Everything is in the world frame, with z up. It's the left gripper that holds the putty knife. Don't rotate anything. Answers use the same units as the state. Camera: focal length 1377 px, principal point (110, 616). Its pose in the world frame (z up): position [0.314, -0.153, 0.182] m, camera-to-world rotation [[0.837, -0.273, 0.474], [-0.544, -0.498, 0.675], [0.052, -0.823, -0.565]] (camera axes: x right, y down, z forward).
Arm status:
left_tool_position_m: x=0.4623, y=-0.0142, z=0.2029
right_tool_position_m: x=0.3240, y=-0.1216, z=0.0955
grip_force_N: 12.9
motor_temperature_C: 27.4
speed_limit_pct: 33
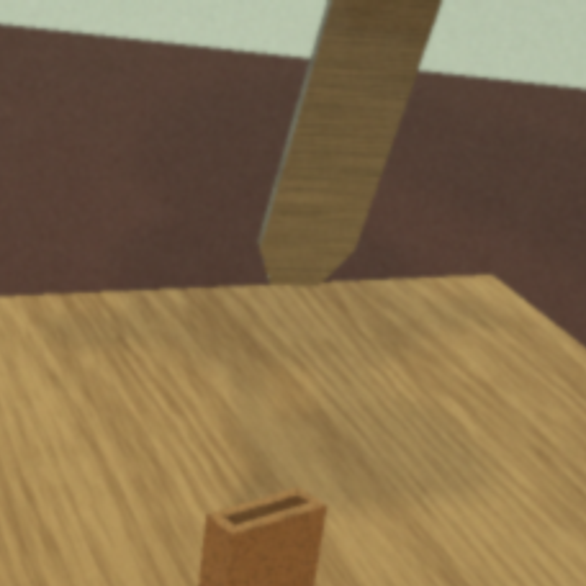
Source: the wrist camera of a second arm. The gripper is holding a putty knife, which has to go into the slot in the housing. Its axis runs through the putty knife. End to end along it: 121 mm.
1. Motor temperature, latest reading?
27.4 C
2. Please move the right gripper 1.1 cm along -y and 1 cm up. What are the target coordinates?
x=0.3240, y=-0.1326, z=0.1055
